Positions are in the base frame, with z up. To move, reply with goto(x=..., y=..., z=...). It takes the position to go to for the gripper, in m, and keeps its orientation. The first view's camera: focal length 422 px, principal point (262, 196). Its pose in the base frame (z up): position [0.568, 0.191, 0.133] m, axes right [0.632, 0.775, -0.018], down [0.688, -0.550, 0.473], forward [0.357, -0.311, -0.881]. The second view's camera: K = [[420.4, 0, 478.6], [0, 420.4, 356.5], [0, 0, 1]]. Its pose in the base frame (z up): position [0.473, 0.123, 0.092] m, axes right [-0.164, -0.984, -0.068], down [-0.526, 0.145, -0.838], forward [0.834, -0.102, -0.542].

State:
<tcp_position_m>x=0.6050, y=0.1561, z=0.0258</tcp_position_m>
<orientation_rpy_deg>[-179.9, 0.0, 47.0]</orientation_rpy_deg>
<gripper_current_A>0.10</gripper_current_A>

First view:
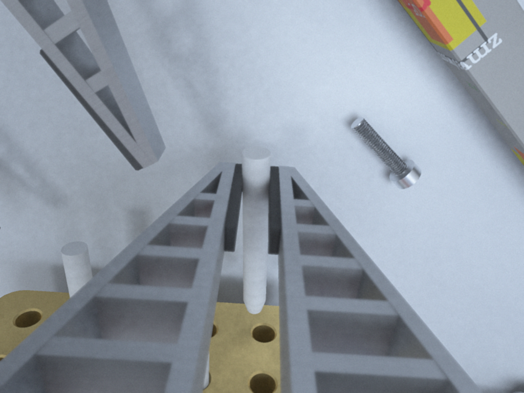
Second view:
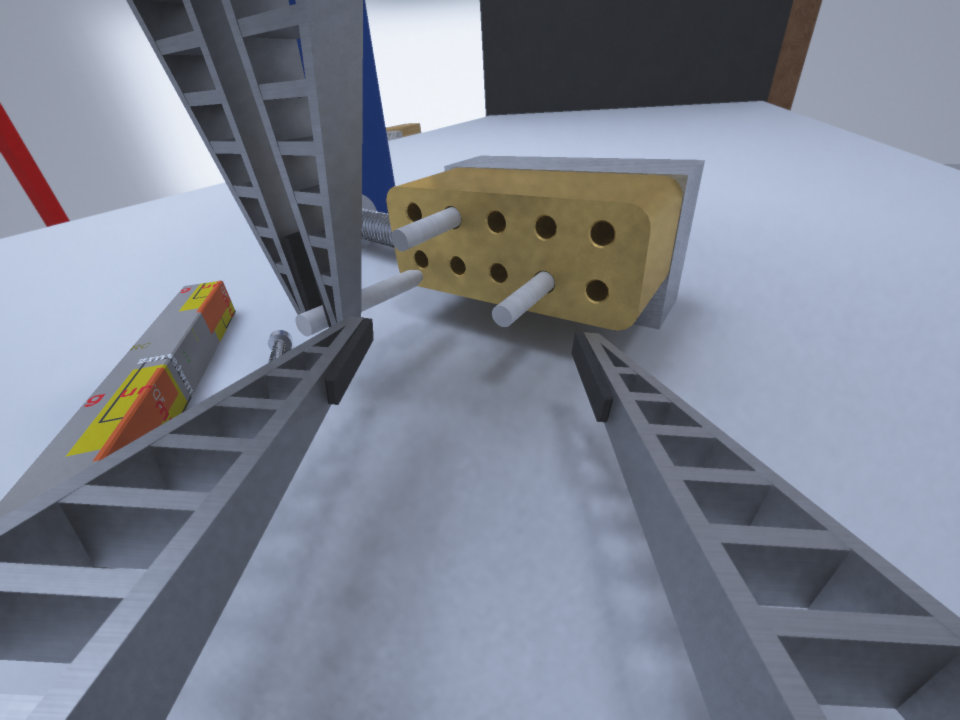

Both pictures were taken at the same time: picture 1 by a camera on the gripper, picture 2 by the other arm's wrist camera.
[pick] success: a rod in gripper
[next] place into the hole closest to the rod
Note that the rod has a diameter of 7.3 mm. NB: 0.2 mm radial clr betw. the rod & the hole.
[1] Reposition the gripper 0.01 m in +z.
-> goto(x=0.6050, y=0.1561, z=0.0358)
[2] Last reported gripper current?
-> 0.10 A
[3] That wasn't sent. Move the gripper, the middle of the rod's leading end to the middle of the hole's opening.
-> goto(x=0.6122, y=0.1543, z=0.0301)
